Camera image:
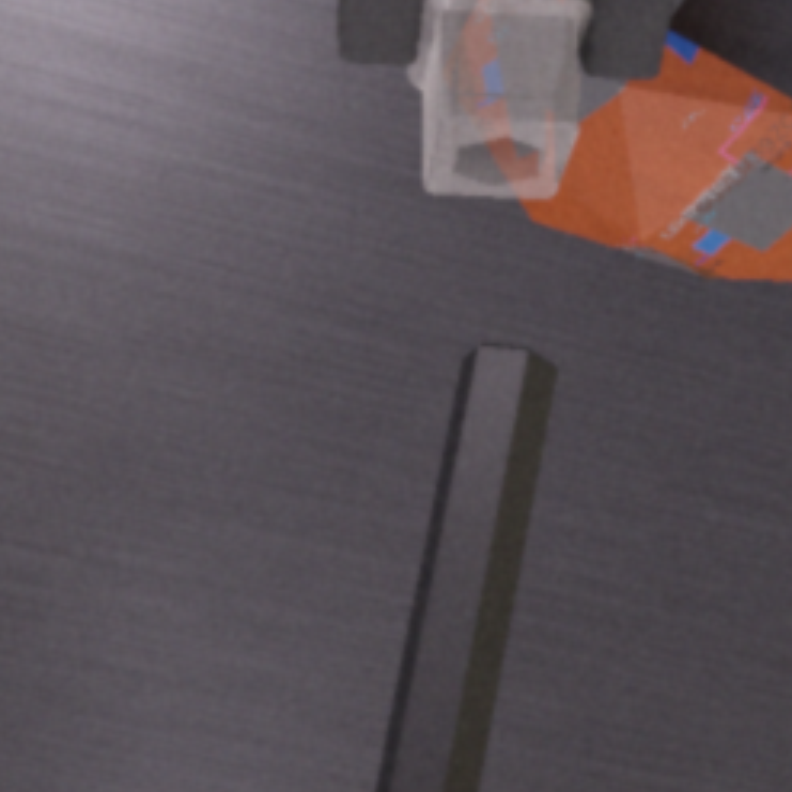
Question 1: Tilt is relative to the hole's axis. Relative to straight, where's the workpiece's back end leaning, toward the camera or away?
It's leaning away from the camera.
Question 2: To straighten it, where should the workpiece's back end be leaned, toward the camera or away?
It should be leaned toward the camera.
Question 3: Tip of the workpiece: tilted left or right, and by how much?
Right by 11.2°
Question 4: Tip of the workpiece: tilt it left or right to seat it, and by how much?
Left by 11.2°
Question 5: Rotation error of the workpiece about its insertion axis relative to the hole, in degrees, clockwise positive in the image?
+12.4
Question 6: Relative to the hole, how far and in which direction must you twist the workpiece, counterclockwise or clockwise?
Twist it 12.4° counterclockwise.
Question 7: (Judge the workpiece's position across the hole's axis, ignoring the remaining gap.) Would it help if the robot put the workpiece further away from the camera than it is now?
Yes
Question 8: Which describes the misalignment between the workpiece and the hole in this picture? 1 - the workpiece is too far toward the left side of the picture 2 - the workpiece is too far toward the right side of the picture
2
